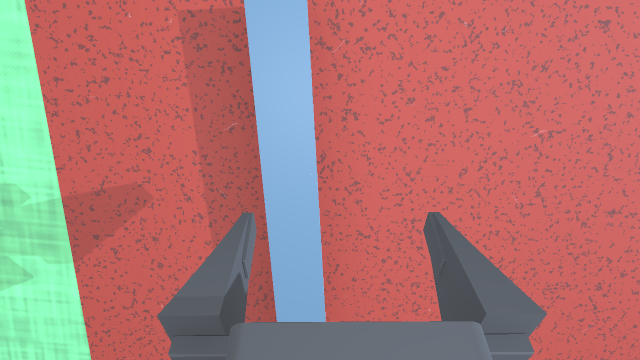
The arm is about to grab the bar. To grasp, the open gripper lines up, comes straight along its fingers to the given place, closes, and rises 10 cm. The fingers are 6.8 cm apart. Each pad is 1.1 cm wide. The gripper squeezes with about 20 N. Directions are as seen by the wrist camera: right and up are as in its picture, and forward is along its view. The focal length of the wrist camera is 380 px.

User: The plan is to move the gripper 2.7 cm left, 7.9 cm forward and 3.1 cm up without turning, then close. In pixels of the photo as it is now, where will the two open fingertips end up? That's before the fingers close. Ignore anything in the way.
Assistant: (233, 156) and (345, 155)

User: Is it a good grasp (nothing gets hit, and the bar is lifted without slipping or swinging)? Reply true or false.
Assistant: true

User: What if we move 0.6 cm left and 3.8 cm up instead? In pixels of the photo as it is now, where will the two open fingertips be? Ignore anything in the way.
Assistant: (239, 125) and (409, 125)

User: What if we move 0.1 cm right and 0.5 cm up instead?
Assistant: (258, 209) and (428, 209)
